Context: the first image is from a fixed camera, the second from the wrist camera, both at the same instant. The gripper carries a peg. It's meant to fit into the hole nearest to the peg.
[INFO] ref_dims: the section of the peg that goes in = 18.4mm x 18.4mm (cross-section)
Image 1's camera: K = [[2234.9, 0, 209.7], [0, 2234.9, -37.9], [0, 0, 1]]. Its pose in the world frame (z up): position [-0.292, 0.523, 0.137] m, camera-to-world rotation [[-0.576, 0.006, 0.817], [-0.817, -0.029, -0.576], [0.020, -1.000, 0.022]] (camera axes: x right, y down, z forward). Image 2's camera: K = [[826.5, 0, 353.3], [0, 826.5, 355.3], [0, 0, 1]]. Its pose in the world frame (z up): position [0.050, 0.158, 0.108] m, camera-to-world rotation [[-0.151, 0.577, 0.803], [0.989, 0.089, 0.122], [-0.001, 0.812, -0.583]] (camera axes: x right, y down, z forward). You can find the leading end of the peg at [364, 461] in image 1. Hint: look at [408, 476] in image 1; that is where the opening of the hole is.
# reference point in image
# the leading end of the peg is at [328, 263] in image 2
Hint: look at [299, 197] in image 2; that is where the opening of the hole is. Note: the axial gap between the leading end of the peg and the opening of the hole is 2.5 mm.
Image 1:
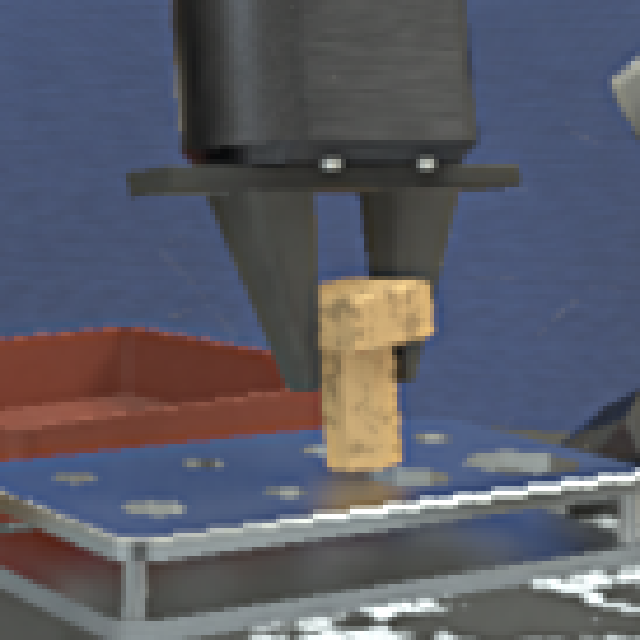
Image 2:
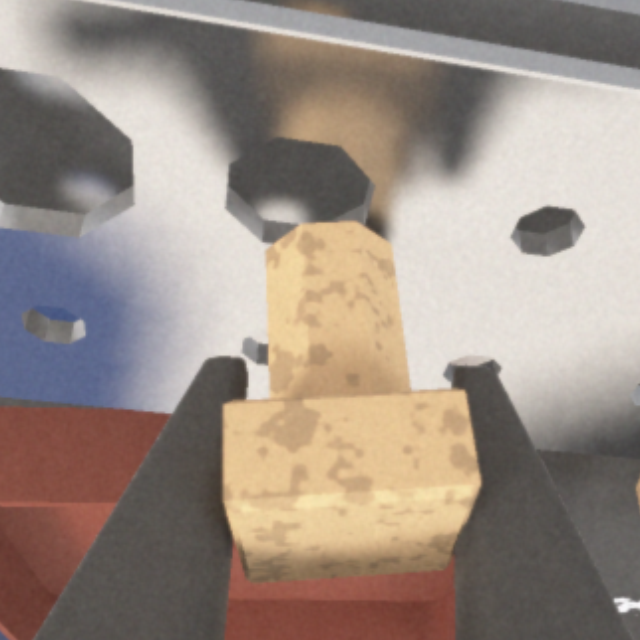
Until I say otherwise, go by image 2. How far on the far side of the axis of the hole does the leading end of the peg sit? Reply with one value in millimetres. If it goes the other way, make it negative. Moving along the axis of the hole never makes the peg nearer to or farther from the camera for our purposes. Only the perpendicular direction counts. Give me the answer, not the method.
11
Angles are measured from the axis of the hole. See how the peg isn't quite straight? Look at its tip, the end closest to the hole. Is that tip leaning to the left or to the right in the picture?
Left
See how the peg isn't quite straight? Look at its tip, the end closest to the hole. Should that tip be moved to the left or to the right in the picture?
Right
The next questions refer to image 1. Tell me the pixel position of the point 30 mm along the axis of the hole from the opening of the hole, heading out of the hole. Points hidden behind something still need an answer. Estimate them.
[410, 354]
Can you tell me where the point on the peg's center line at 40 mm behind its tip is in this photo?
[351, 301]
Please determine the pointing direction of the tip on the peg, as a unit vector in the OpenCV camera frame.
[0.08, 1.00, -0.01]
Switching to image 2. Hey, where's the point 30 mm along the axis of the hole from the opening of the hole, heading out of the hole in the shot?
[289, 373]
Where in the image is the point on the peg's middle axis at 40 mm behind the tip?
[349, 517]
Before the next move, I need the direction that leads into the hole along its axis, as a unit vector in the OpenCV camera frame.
[0.00, -0.81, 0.58]
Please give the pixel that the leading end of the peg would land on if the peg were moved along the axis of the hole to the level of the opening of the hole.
[329, 251]
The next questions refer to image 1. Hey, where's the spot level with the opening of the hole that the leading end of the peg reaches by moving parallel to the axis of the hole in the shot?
[364, 471]
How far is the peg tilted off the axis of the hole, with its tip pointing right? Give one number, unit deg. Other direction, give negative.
6
